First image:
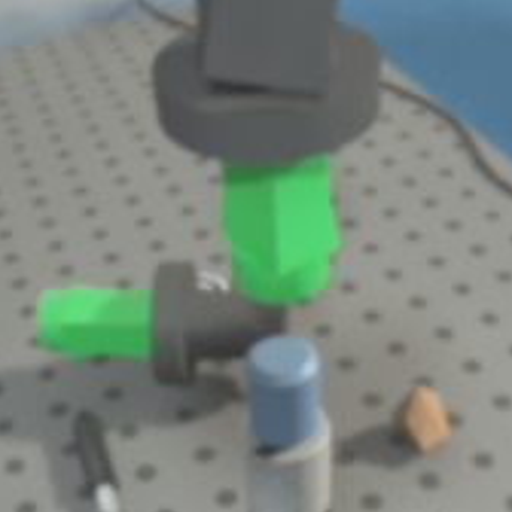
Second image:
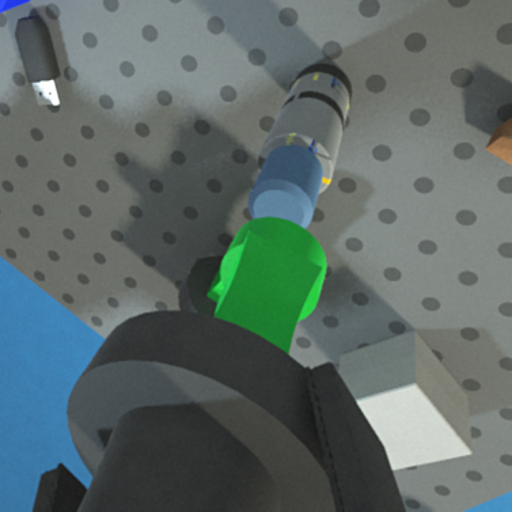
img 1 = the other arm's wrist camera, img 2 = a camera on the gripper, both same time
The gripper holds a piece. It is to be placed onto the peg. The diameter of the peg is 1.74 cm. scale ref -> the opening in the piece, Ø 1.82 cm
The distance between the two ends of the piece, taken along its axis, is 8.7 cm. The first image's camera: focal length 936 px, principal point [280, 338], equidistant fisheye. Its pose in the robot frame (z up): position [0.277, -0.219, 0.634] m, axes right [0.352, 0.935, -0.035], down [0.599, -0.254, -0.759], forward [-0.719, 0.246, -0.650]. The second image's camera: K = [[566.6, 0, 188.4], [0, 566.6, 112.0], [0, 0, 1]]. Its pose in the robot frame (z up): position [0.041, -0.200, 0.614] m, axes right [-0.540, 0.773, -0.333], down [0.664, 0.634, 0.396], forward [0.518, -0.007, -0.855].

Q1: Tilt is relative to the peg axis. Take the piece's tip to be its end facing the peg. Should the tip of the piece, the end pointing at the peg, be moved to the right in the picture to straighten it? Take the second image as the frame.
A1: No
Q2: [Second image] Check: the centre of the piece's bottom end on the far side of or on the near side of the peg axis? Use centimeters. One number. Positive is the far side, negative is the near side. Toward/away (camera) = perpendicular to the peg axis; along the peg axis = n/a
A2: -0.31
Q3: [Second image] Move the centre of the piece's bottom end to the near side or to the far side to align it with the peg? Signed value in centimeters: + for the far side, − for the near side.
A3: 0.31
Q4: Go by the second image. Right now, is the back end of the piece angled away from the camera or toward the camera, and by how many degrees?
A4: Away from the camera, 2 degrees
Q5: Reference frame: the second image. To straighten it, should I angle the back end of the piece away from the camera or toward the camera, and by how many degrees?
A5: Toward the camera, 2 degrees
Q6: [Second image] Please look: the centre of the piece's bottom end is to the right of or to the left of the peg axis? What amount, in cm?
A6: right, 0.35 cm
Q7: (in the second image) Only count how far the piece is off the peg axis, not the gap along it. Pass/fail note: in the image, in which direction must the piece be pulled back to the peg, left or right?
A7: Left
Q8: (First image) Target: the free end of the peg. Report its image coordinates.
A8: [281, 354]
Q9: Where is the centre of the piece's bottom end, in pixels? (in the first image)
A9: [279, 272]
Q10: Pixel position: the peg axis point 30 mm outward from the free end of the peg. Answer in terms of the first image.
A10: [276, 249]
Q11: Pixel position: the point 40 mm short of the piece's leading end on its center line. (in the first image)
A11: [269, 115]
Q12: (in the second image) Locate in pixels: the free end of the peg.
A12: [278, 211]
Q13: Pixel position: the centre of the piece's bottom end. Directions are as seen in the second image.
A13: [278, 255]
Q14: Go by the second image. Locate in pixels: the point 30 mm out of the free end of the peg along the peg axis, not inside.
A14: [250, 287]
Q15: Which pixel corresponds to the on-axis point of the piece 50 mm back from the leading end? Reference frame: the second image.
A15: [198, 456]
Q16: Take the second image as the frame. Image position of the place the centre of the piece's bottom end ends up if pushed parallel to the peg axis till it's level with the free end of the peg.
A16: [294, 207]
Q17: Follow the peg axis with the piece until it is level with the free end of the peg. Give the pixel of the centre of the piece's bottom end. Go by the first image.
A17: [282, 341]
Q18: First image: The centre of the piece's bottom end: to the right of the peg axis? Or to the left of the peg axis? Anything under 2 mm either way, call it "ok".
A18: ok
